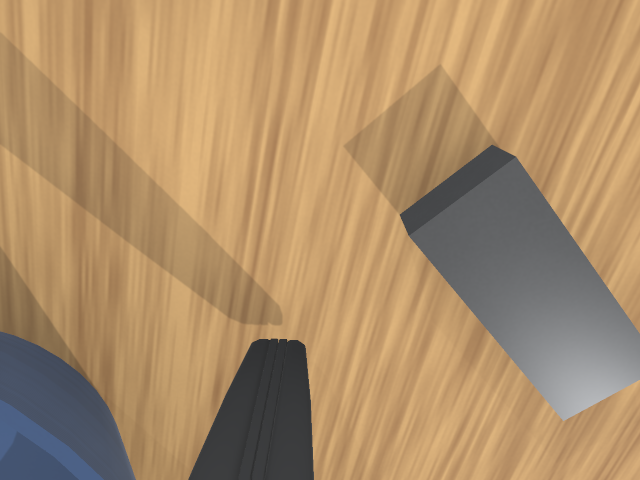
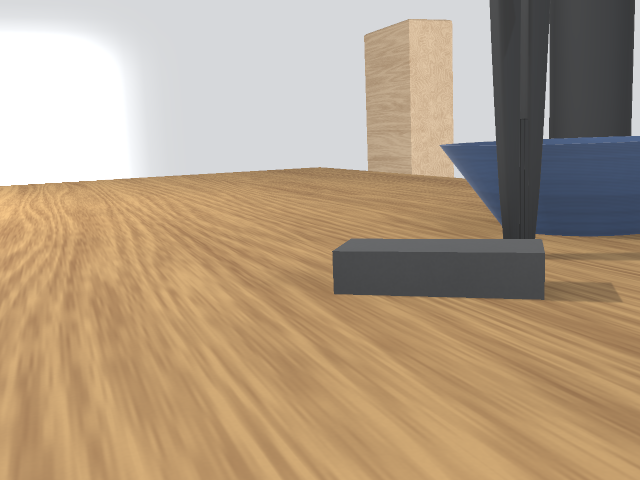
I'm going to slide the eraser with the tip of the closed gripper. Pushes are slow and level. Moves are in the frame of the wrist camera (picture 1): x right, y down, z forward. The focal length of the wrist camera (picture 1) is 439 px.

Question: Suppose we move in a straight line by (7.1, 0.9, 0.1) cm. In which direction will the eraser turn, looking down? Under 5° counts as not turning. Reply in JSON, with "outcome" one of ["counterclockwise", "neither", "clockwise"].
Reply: {"outcome": "counterclockwise"}
